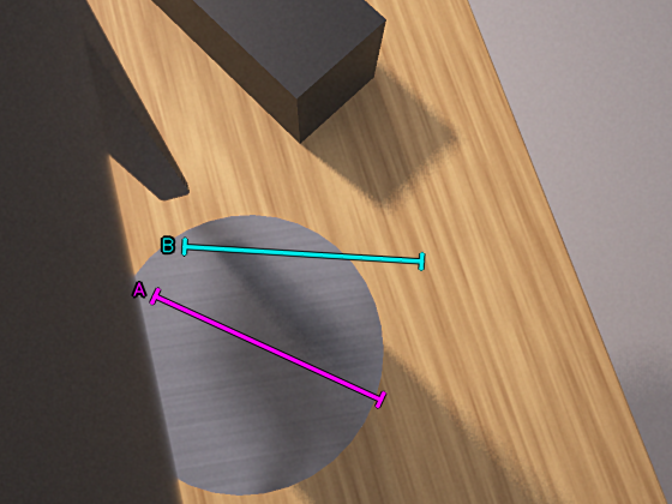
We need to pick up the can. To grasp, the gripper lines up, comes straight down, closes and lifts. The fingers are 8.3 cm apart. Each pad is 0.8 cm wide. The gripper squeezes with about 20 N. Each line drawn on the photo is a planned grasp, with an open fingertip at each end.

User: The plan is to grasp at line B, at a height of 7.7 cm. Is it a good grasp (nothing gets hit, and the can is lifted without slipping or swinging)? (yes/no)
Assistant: no
